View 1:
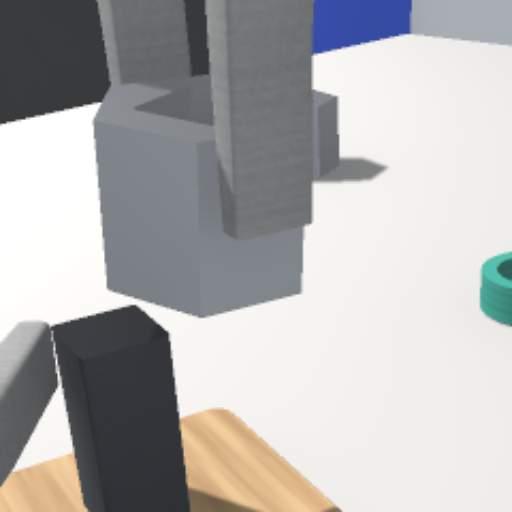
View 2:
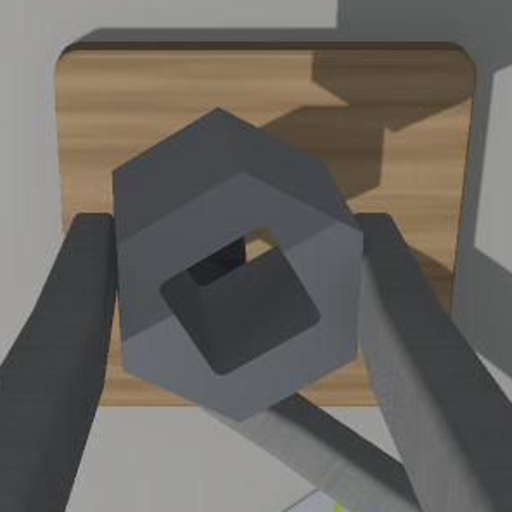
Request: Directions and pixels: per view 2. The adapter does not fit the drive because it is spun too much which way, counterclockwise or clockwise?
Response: counterclockwise

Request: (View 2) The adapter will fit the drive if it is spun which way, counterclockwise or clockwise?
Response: clockwise

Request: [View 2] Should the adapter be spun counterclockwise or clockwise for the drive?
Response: Clockwise

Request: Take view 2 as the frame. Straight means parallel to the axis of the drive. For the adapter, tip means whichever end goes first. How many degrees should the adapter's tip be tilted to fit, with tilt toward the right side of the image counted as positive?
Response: 5°

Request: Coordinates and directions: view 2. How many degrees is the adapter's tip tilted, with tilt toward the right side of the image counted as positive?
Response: -5°

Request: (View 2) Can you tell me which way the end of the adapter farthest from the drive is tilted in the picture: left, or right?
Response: Right

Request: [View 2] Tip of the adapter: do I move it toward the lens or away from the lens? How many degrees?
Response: Toward the lens, 2°

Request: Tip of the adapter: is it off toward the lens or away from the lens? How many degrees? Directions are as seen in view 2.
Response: Away from the lens, 2°

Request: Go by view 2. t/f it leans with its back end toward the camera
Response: true

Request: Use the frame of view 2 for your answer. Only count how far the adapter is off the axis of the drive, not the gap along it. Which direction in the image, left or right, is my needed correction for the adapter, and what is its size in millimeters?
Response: Left, 2.7 mm

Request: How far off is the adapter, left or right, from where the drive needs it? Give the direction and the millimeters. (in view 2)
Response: 2.7 mm right

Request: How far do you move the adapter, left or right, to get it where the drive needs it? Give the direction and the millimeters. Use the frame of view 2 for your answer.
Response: 2.7 mm left

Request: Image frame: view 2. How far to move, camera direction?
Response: 14.3 mm away from the camera.

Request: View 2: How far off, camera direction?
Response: 14.3 mm too close to the camera.
